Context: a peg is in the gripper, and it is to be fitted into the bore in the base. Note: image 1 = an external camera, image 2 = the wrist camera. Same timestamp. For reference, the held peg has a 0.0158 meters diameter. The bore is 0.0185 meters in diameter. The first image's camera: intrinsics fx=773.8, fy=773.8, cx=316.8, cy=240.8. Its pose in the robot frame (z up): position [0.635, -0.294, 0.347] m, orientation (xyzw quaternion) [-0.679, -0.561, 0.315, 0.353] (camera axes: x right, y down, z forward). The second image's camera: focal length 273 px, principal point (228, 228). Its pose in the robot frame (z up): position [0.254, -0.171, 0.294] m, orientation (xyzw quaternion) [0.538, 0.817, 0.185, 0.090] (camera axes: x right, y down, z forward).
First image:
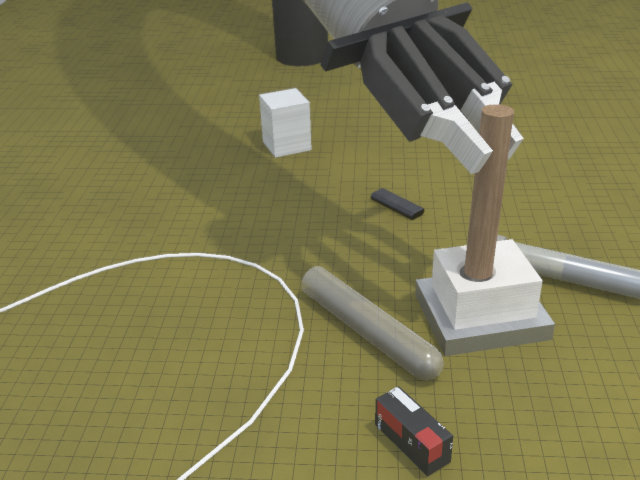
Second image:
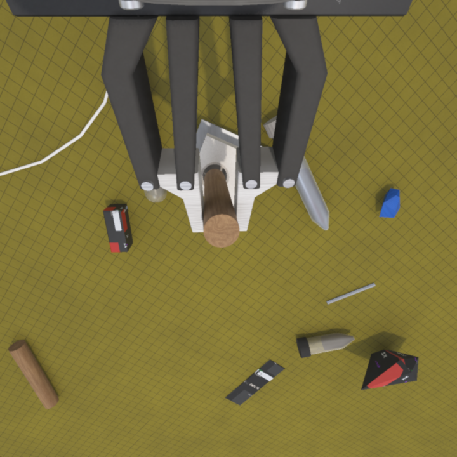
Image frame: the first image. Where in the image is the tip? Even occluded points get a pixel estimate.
(478, 271)

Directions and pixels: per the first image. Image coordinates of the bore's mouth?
(476, 270)

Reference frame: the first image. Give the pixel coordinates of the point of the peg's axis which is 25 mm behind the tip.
(482, 233)

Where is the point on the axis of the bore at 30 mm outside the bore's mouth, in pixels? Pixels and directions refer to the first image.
(480, 225)

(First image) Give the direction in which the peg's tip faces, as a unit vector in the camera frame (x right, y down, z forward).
[0.01, 0.84, 0.54]

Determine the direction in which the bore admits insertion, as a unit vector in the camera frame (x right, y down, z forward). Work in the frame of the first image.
[0.03, 0.83, 0.55]

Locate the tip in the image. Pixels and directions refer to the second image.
(214, 179)

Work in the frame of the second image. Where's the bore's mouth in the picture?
(214, 177)

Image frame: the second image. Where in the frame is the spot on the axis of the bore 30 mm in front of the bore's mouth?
(215, 187)

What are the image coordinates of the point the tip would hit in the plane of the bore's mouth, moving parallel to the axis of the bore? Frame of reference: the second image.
(214, 179)

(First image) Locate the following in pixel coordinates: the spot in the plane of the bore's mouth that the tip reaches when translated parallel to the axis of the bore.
(478, 271)

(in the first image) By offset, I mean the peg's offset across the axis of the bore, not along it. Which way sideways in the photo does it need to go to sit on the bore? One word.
left

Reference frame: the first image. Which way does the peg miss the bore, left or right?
right

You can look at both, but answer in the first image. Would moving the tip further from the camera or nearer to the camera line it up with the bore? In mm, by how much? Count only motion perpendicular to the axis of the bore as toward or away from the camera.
1.2 mm further
